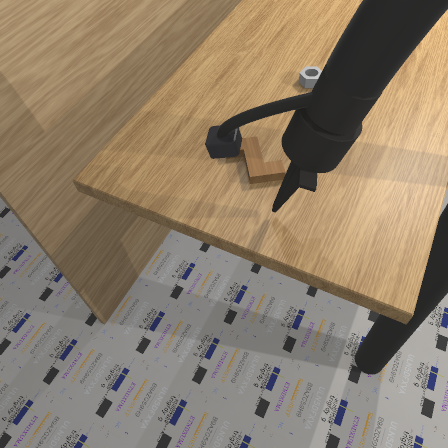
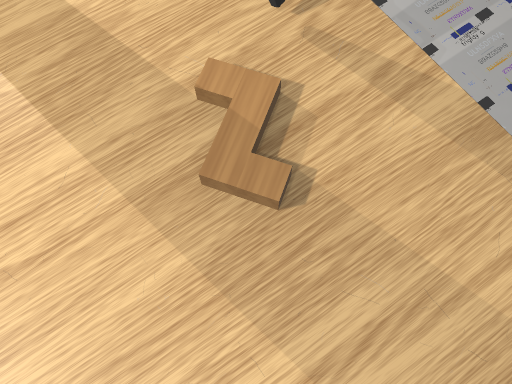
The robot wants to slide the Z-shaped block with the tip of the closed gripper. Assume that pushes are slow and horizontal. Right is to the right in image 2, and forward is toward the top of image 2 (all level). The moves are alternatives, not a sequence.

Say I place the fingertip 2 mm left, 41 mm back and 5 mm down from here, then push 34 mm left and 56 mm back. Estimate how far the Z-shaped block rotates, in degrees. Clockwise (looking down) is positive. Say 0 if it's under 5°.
-17

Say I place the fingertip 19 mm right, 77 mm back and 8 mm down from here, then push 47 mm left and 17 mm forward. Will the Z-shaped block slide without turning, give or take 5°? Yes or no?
No

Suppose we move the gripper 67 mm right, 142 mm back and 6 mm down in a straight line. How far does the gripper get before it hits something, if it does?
All the way

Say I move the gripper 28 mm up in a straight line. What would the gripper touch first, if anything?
Nothing

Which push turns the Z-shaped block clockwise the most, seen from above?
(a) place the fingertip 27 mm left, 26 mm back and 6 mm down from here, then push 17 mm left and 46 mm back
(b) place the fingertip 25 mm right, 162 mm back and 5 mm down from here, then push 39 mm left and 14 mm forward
(b)

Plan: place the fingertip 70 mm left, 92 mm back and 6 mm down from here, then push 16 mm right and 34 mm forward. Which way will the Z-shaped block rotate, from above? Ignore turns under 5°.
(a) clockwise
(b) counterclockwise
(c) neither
a
